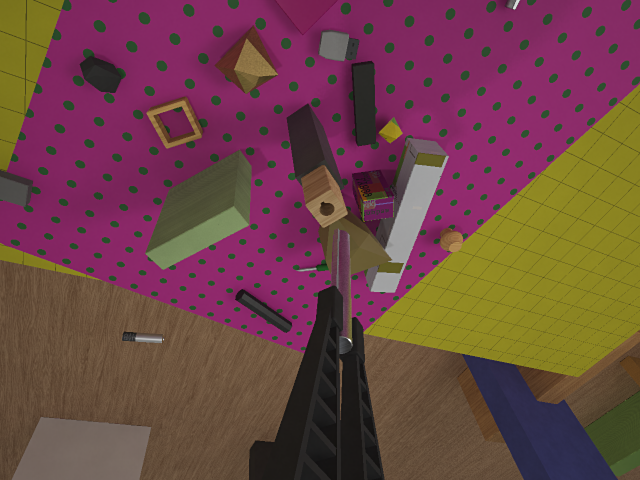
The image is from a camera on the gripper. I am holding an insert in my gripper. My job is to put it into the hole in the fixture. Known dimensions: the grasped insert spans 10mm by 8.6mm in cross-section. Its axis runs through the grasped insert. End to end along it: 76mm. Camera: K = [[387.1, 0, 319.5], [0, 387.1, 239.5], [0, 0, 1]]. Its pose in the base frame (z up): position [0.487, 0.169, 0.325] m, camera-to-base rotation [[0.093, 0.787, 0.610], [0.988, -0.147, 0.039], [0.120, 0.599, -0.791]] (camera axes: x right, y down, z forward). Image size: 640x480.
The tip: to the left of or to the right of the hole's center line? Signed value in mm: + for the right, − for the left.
+4
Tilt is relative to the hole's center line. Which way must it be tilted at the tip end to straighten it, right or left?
left
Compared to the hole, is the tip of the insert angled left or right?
Right.
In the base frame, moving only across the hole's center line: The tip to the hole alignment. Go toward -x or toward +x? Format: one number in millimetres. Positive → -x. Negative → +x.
0
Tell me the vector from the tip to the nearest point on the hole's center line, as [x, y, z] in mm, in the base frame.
[0.5, -3.6, 0.0]
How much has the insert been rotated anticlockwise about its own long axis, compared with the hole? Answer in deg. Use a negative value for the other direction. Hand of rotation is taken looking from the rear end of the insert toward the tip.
-2
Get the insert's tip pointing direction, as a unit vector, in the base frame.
[0.13, 0.16, -0.98]
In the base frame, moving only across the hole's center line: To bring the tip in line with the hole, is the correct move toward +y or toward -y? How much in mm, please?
4 mm -y
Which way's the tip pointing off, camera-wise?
Away from the camera.
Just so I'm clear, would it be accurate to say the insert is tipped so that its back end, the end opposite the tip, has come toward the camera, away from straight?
Yes
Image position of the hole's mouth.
(327, 209)
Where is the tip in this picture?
(341, 237)
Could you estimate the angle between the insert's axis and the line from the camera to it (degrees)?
30
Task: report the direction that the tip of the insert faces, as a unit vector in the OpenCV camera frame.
[0.05, -0.50, 0.86]
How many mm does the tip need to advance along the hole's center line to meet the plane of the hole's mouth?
28 mm
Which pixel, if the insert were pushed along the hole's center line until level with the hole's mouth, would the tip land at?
(333, 207)
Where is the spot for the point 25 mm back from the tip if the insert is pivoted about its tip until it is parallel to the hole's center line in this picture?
(350, 269)
